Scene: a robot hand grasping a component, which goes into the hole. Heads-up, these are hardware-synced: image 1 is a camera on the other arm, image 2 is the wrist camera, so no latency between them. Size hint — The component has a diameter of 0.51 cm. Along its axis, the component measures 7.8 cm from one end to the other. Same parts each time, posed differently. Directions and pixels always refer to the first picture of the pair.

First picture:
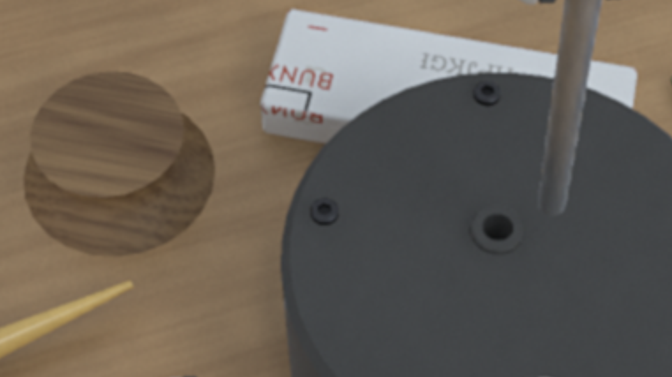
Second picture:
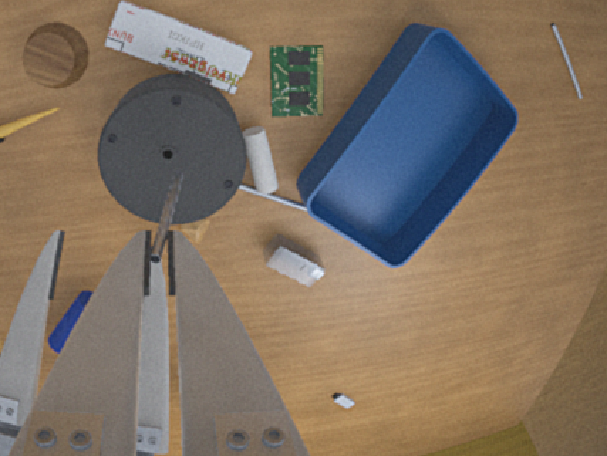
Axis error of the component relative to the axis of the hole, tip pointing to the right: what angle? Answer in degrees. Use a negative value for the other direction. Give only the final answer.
4
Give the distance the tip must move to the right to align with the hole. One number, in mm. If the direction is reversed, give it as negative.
-9
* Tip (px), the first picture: [551, 203]
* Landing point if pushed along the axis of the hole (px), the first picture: [538, 247]
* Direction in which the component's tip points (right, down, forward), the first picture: [0.07, 0.36, 0.93]
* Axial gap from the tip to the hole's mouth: 16 mm

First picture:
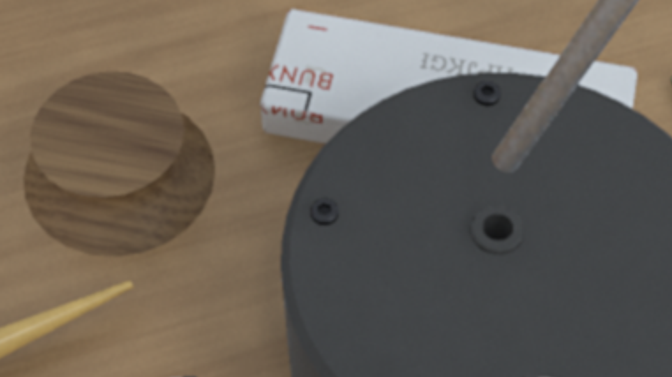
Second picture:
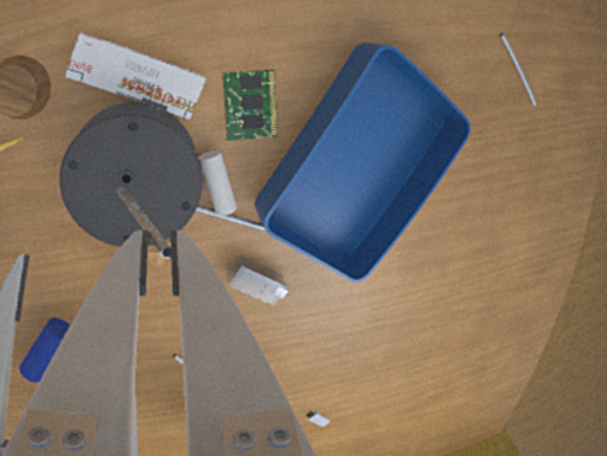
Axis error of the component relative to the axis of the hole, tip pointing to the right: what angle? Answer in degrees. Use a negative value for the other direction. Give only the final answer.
-17
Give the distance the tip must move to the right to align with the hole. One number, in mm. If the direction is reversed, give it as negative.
1
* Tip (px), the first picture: [505, 160]
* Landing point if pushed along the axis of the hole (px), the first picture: [491, 225]
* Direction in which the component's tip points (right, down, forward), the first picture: [-0.32, 0.46, 0.83]
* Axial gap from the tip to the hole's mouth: 22 mm

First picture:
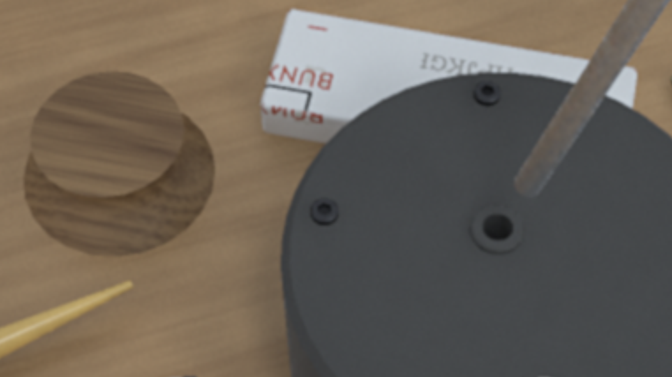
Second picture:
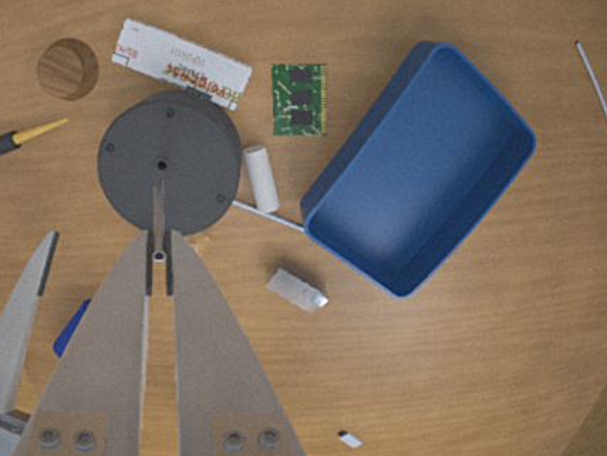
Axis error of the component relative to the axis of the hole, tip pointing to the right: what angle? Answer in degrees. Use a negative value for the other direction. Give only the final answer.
-12
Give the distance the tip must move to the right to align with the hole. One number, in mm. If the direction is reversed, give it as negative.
-4
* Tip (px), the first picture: [527, 185]
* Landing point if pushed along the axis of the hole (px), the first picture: [513, 239]
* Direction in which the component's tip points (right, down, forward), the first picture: [-0.23, 0.41, 0.88]
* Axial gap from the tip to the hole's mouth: 19 mm

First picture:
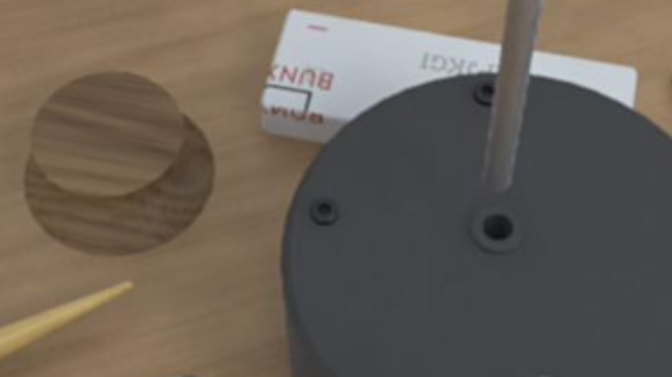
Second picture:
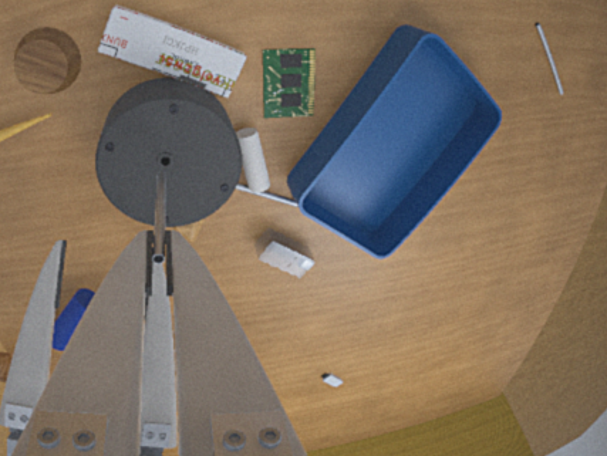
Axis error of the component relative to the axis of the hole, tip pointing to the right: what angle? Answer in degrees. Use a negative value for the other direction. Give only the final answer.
2
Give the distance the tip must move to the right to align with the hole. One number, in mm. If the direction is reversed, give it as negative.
2
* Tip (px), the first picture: [496, 179]
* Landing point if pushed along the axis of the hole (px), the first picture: [486, 228]
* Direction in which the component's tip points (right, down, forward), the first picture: [0.01, 0.44, 0.90]
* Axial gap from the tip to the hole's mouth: 17 mm

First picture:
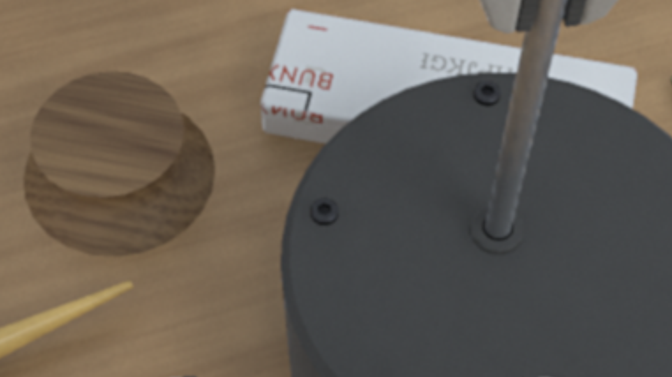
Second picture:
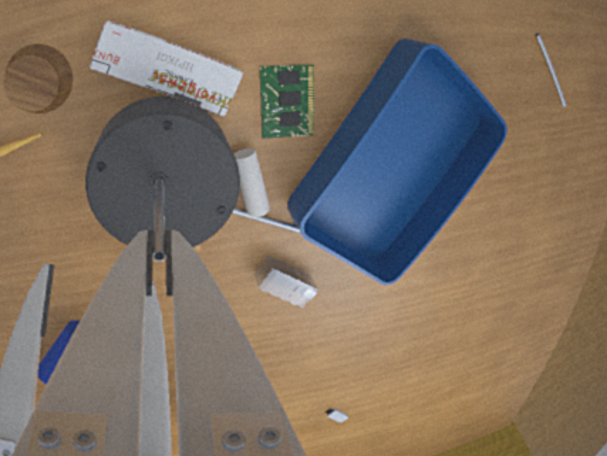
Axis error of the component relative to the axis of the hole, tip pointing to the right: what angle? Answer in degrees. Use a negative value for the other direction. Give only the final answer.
0
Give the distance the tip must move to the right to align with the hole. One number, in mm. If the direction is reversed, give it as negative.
0
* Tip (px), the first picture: [497, 226]
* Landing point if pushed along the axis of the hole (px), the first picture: [497, 227]
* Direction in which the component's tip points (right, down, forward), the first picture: [-0.01, 0.42, 0.91]
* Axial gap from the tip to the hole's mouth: 0 mm
